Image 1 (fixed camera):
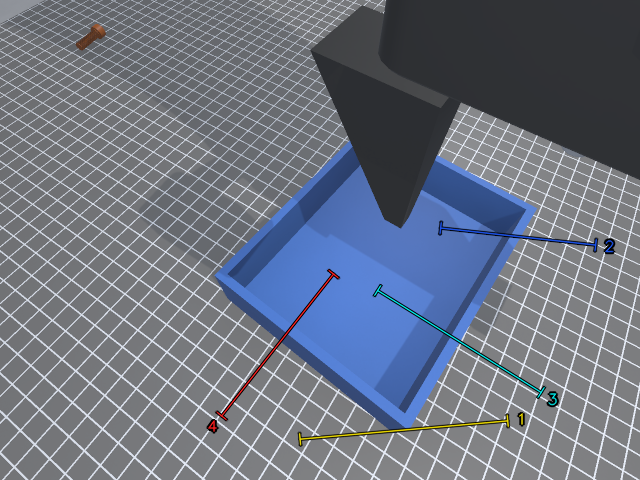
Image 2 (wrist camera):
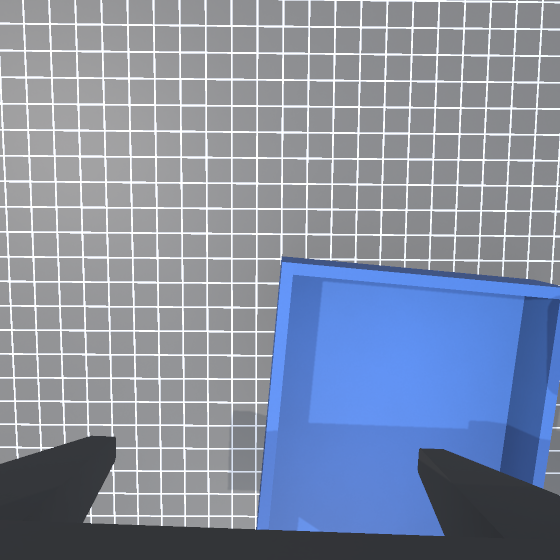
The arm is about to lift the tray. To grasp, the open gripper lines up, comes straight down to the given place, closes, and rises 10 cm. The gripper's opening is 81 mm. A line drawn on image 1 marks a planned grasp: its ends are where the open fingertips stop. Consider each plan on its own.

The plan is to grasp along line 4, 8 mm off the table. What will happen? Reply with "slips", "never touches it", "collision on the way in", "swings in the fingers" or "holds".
holds

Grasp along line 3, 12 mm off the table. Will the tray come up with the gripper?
Yes.

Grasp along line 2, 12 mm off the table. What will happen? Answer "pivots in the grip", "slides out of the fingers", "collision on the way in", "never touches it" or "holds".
holds
